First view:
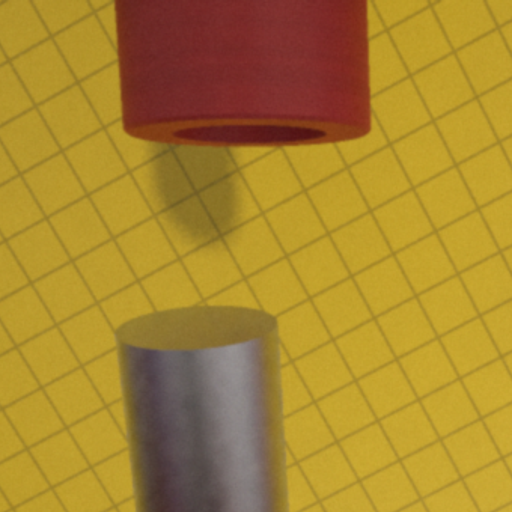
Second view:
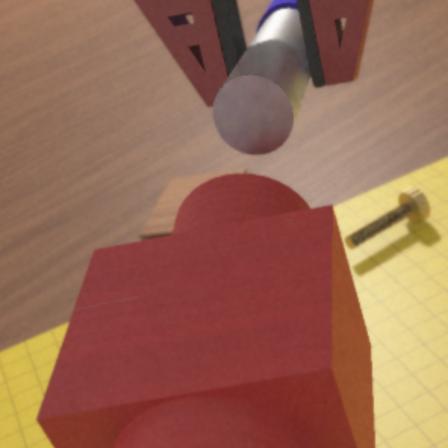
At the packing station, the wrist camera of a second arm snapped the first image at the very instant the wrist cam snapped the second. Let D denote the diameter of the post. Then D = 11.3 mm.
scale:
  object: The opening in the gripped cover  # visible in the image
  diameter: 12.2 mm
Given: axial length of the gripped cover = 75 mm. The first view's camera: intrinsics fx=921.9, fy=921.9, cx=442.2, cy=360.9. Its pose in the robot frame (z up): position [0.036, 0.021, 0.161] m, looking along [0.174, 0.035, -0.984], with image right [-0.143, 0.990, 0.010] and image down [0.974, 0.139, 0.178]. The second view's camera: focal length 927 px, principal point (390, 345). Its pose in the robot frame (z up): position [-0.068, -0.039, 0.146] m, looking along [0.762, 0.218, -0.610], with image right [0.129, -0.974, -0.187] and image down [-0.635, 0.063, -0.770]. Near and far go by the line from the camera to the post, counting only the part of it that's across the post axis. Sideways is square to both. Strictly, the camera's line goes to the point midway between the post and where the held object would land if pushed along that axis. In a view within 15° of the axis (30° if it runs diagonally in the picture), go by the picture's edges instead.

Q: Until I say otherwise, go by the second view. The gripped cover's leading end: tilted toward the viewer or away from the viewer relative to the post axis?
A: toward

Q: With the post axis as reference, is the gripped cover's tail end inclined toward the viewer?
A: no

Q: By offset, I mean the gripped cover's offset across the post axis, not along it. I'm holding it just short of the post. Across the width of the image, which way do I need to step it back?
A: To the left.

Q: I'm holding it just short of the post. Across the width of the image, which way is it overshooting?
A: To the right.

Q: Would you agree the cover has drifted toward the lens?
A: No

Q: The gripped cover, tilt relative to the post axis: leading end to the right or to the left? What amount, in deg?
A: 8 degrees left

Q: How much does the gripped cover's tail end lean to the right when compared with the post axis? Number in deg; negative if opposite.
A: 8
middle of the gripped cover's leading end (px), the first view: (250, 134)
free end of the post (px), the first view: (197, 326)
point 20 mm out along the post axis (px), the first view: (171, 28)
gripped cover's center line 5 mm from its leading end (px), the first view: (247, 70)
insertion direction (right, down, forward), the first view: [0.00, 0.95, 0.32]
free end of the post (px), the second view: (253, 116)
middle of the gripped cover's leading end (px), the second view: (247, 234)
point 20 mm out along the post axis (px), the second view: (229, 163)
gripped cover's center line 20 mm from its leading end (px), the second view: (235, 330)
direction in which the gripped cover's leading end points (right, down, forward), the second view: [-0.04, -0.65, 0.76]
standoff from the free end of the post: 12.3 mm
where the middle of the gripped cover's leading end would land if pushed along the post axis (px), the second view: (260, 201)
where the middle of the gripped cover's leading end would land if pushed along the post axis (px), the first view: (260, 284)
